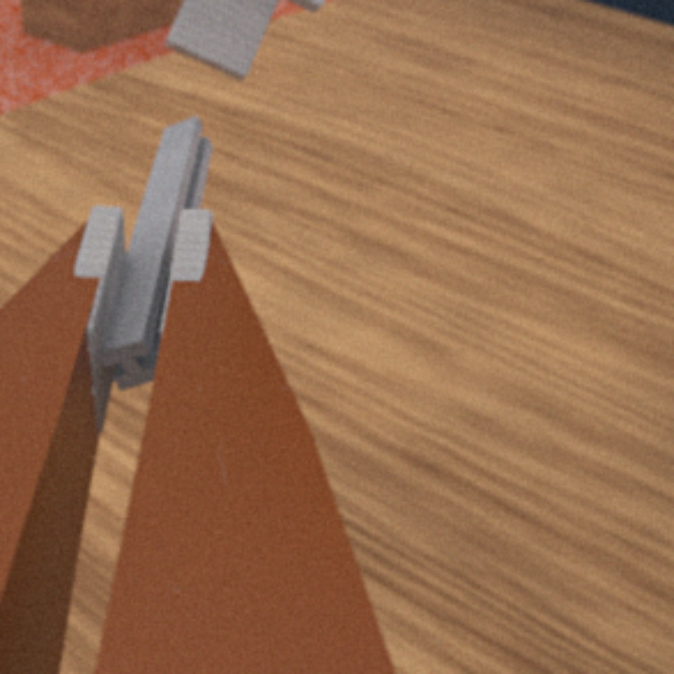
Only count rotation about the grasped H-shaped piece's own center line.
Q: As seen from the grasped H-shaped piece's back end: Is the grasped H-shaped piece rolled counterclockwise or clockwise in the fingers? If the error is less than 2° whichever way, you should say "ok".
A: Counterclockwise
